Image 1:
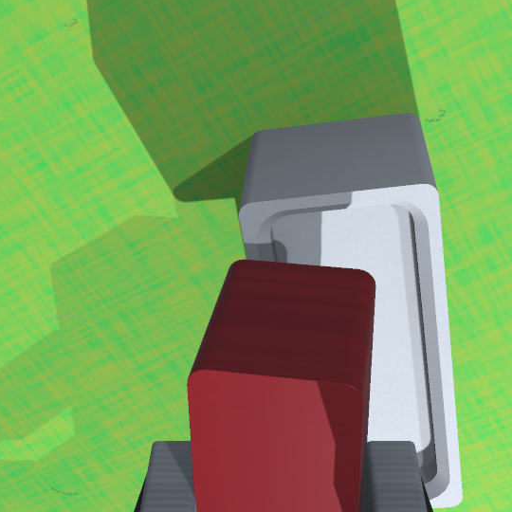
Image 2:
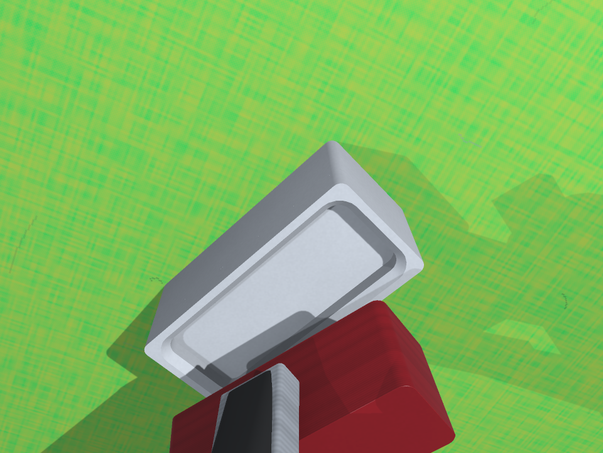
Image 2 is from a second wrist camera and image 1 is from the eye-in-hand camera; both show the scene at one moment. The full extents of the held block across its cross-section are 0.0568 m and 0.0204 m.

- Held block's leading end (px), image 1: (299, 422)
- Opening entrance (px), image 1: (359, 368)
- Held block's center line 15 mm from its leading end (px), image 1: (284, 501)
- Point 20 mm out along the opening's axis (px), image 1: (365, 457)
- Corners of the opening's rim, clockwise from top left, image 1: (266, 223), (413, 207), (440, 491), (315, 501)
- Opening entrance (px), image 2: (279, 309)
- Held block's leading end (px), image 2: (295, 385)
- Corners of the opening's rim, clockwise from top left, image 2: (163, 350), (340, 202), (404, 265), (228, 398)
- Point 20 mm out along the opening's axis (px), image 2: (278, 366)
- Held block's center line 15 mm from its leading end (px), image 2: (302, 442)
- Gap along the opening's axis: 15.9 mm
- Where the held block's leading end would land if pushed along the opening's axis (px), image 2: (293, 340)
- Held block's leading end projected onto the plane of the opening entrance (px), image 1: (302, 354)
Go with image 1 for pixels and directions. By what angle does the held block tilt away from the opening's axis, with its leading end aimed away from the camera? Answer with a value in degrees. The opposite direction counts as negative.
-1
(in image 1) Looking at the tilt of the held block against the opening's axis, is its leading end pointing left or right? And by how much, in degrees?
Right, 7°
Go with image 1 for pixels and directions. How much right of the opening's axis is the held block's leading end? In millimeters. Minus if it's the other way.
-9.6
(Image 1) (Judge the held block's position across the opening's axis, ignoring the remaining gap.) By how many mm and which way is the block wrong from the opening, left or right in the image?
9.6 mm left
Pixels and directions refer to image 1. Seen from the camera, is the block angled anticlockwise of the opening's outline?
No
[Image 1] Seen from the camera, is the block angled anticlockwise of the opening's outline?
No
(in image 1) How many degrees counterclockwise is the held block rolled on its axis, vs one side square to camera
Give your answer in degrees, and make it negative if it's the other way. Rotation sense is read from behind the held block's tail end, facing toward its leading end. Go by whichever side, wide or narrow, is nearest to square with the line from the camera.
+8
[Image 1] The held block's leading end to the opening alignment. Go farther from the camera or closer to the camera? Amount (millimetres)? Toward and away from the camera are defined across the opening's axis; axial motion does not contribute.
Farther, 2.9 mm
